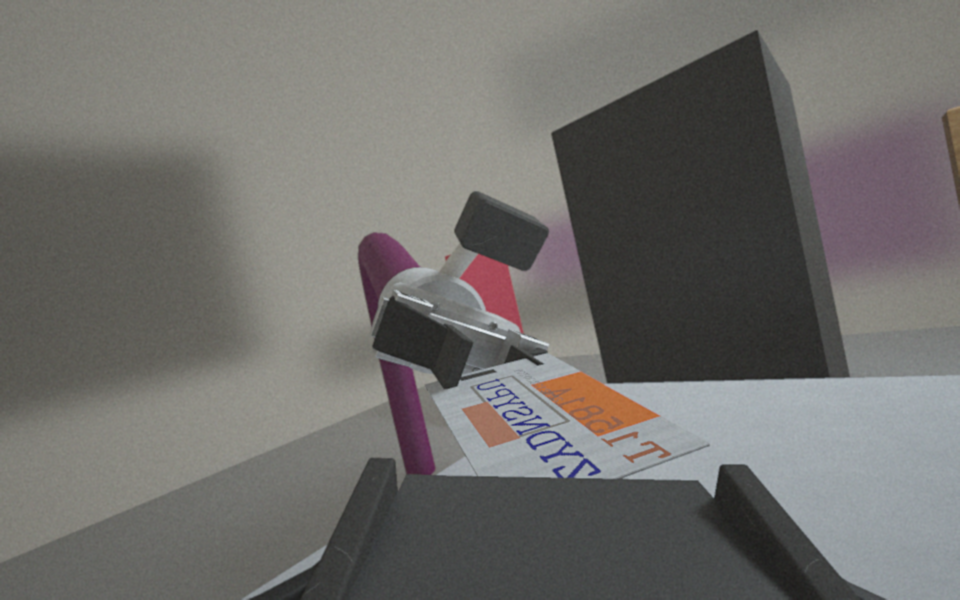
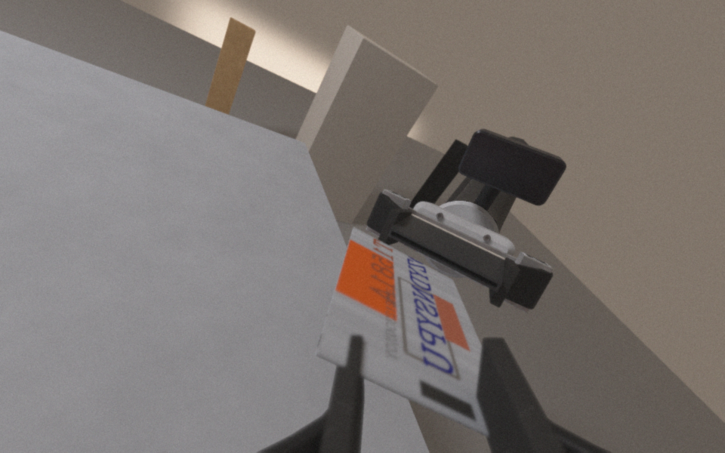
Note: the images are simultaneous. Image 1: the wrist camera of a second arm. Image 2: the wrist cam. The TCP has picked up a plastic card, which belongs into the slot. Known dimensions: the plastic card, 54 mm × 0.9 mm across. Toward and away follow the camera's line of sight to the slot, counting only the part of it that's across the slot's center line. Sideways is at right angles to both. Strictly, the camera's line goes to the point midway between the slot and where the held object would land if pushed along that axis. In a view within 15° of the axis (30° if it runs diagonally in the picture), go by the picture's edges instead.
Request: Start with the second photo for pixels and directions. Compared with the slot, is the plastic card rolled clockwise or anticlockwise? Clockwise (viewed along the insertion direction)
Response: Clockwise

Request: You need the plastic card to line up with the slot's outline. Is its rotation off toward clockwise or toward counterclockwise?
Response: It's off toward clockwise.

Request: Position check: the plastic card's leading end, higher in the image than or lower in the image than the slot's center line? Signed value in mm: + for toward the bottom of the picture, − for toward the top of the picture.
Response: -2.8

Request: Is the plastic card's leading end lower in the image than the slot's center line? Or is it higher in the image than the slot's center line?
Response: Higher

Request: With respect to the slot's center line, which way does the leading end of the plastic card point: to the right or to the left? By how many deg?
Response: 21 degrees left

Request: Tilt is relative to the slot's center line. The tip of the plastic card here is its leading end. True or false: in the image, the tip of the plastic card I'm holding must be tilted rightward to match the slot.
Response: True

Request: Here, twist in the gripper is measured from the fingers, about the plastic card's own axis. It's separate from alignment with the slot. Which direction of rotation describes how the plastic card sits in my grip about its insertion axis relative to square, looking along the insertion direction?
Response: Clockwise

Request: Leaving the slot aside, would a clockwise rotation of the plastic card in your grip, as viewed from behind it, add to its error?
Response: Yes

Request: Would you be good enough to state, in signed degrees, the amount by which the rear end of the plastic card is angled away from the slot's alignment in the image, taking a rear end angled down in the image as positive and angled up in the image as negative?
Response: +4°

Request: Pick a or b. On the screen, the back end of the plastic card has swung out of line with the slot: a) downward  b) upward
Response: a
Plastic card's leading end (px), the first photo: x=615, y=479
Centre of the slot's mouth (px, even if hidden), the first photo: x=549, y=489
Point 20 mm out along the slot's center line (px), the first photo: x=541, y=446
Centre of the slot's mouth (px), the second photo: x=441, y=258
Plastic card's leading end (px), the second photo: x=403, y=254
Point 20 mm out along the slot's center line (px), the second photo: x=431, y=272
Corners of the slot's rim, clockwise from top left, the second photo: x=392, y=230, x=498, y=284, x=495, y=288, x=390, y=234
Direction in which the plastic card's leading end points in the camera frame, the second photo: [0.05, -0.31, 0.95]
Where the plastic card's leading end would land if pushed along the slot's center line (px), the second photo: x=410, y=248
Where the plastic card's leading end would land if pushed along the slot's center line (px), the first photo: x=628, y=505
